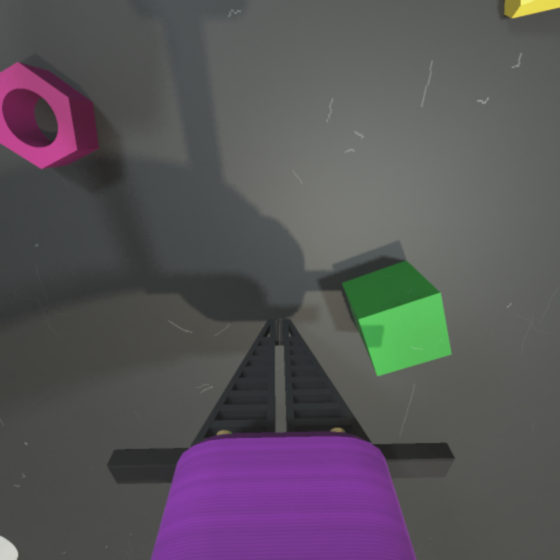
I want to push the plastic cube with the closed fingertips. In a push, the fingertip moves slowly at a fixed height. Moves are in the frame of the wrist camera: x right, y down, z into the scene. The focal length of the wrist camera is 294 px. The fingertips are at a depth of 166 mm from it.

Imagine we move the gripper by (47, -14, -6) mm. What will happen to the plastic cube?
It slides, and turns clockwise by about 20° (seen from above).

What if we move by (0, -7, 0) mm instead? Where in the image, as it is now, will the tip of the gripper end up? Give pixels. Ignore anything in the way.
(279, 310)

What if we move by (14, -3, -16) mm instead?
(307, 321)
